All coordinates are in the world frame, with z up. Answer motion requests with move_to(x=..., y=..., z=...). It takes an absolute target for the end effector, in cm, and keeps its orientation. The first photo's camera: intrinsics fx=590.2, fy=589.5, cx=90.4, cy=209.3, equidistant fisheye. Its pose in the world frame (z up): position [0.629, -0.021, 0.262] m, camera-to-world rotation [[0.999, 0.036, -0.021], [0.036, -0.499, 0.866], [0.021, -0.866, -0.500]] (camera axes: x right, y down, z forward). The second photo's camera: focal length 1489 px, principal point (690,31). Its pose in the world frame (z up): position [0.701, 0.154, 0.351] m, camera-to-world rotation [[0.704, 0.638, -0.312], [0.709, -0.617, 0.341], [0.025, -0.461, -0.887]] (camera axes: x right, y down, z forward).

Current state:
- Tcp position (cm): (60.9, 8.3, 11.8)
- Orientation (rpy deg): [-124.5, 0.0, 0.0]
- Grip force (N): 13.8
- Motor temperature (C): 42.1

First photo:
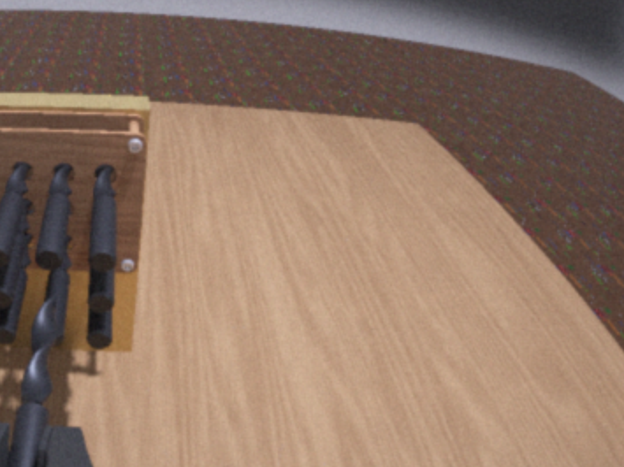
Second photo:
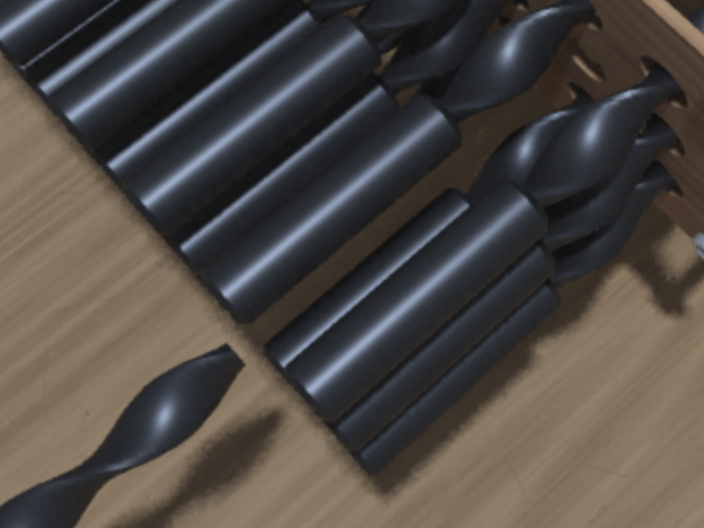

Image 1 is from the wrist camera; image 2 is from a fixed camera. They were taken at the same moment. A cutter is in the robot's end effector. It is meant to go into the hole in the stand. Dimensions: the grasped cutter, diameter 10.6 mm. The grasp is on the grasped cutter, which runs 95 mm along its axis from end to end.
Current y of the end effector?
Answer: 8.3
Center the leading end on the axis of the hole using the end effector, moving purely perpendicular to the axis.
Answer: move_to(x=60.9, y=8.3, z=11.8)
